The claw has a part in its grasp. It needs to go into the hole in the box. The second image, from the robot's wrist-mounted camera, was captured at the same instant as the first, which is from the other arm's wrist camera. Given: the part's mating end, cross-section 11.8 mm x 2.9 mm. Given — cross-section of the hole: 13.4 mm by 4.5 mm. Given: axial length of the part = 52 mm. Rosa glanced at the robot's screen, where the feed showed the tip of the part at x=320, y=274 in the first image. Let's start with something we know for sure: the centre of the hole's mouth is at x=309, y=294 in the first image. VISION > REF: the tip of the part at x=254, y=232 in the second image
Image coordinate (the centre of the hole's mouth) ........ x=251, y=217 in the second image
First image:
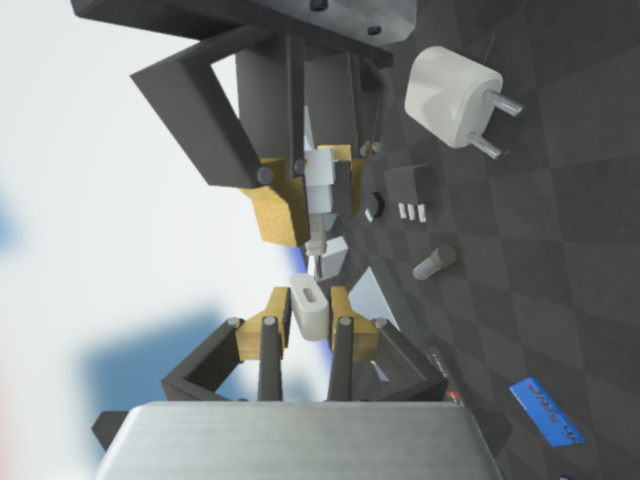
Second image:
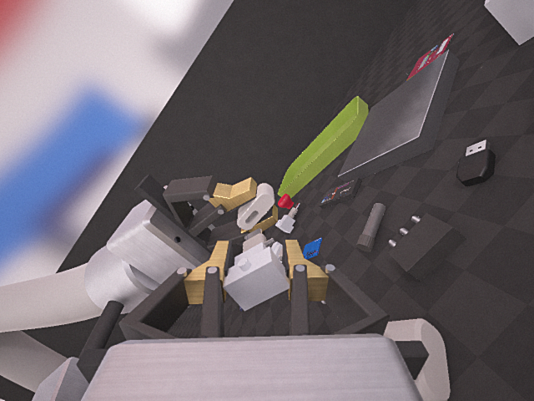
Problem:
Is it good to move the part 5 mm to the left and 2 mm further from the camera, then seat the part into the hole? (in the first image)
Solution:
Not yet. Tilt the part's rear end 4 degrees to the right and 5 degrees nearer to the camera, pivoting on its tip. Roll it 21 degrees anticlockwise, as seen from its rear end. Then make that move, and slide it straight in.
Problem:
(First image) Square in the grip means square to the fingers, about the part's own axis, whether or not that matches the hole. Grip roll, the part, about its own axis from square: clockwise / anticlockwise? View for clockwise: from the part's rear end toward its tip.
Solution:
Anticlockwise
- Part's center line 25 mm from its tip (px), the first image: x=313, y=218
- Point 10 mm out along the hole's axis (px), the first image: x=308, y=275
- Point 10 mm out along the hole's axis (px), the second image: x=251, y=225
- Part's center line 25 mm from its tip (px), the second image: x=255, y=254
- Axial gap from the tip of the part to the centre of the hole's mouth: 12 mm
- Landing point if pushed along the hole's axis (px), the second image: x=253, y=223
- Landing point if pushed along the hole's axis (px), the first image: x=321, y=296
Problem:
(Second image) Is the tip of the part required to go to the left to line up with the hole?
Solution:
Yes
